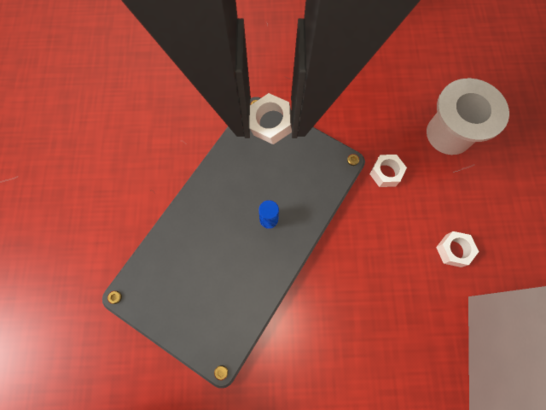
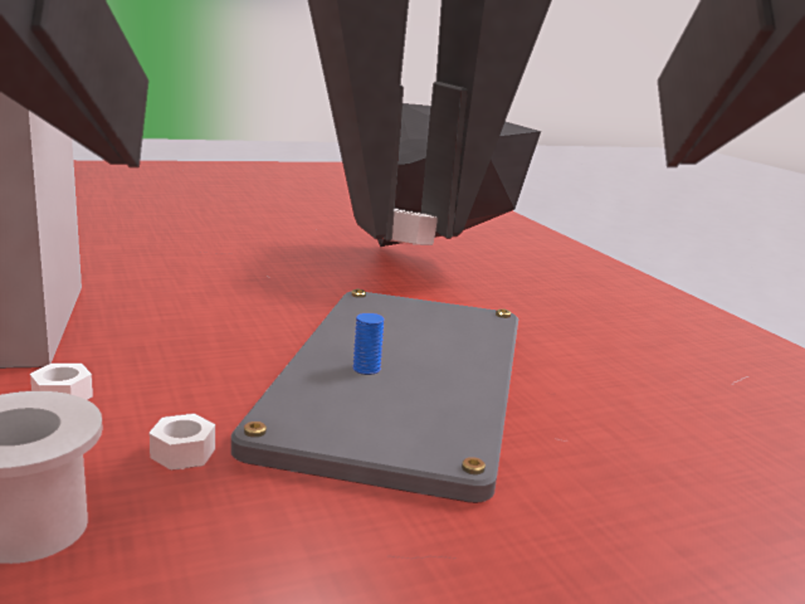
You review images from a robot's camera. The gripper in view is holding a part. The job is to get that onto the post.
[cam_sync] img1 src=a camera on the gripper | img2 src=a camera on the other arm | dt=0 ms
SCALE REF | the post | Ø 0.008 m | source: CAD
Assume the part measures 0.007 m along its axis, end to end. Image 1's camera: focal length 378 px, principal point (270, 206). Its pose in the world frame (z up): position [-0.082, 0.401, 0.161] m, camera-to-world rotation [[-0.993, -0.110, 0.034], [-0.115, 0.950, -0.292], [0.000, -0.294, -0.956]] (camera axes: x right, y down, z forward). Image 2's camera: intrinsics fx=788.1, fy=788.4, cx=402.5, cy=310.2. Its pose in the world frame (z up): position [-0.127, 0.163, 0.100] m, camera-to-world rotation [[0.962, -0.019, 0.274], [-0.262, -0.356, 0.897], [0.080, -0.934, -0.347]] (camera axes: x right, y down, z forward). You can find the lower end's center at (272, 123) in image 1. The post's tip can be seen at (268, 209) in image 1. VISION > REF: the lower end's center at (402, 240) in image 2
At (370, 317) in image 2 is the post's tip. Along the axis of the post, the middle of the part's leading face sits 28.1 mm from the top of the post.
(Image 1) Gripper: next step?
Tilt the part's back end 8 degrees to the right and 8 degrees further from the camera, pivoting on its lower end. Shift the part 1 mm to the left and 21 mm nearer to the camera. Then guide it straight on.
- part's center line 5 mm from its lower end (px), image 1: (270, 117)
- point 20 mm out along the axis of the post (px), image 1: (268, 192)
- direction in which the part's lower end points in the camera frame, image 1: [0.15, 0.15, 0.98]
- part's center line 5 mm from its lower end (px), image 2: (405, 219)
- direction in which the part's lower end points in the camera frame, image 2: [-0.16, 0.97, 0.16]
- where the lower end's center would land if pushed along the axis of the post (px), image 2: (393, 348)
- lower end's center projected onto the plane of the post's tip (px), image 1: (272, 158)
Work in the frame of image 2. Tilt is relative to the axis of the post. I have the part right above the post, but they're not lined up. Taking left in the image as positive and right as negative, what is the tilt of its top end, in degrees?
-5°
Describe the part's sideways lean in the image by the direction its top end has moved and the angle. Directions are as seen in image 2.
Right, 5°
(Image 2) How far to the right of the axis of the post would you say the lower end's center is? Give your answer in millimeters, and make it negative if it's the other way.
7
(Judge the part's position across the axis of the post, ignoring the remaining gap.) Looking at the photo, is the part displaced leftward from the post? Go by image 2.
No
